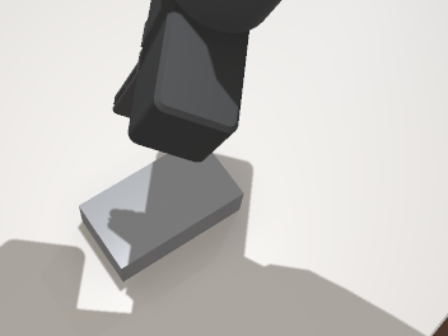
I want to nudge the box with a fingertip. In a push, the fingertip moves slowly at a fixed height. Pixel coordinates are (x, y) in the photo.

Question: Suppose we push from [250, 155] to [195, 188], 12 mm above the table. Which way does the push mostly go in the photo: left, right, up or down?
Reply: left

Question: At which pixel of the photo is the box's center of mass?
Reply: [161, 207]

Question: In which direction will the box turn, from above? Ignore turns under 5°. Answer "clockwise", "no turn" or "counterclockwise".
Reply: no turn
